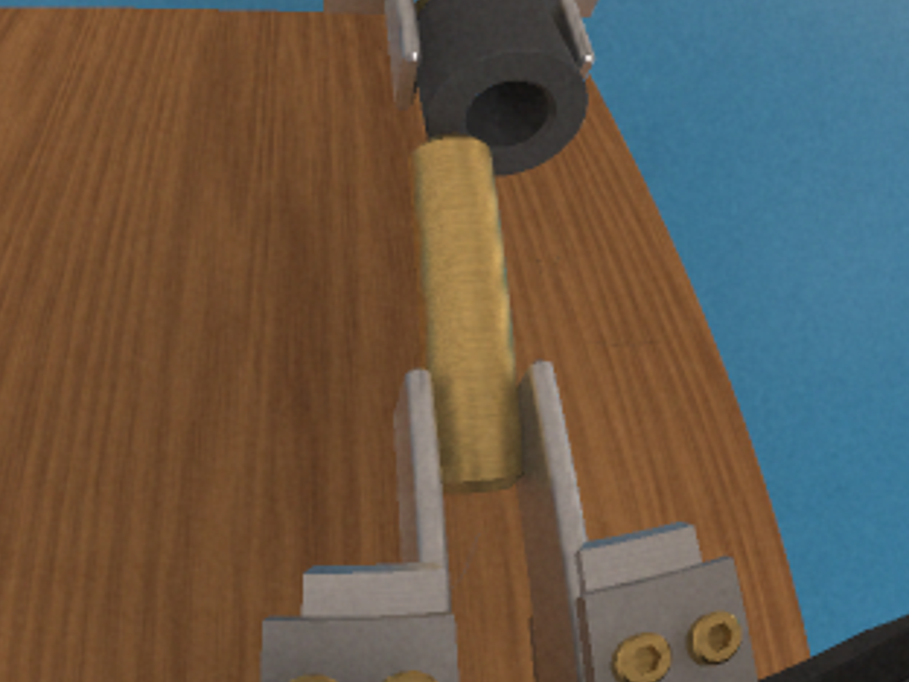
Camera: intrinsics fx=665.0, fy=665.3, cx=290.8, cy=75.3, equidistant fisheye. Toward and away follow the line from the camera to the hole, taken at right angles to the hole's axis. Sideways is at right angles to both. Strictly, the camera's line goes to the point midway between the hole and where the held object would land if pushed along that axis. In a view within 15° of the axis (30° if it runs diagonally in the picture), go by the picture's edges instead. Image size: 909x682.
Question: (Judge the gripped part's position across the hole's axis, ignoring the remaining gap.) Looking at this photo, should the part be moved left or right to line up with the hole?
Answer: It should be moved right.
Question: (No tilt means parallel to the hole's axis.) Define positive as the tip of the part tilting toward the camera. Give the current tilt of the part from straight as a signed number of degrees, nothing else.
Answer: 17.8
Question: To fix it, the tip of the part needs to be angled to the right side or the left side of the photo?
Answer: It needs to be angled to the left side.
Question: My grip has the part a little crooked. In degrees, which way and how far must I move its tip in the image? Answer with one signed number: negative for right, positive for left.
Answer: 6.3°
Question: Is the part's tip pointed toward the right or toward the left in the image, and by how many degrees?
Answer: Toward the right, 6.3°
